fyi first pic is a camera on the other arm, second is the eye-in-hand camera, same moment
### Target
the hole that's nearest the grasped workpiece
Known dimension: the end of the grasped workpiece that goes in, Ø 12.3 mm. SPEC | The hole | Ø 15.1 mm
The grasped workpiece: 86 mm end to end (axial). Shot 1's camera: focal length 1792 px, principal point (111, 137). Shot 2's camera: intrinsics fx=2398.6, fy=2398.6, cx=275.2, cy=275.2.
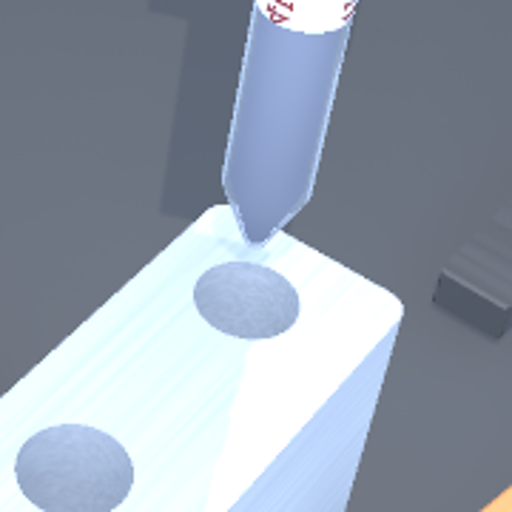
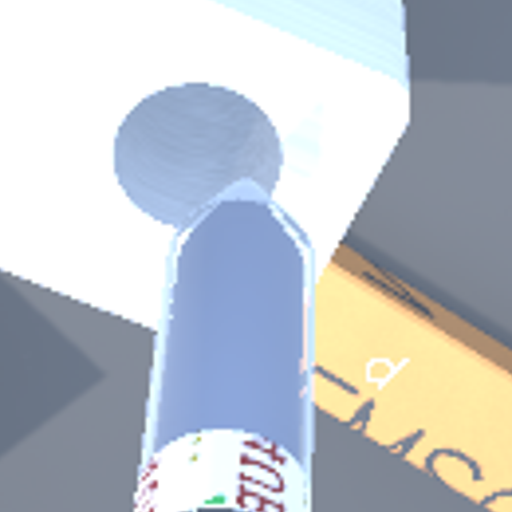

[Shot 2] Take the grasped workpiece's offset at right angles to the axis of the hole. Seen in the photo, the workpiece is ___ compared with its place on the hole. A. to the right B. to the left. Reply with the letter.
A

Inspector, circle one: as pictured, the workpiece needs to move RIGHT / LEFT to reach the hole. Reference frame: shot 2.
Left

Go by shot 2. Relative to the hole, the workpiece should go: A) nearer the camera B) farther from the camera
B
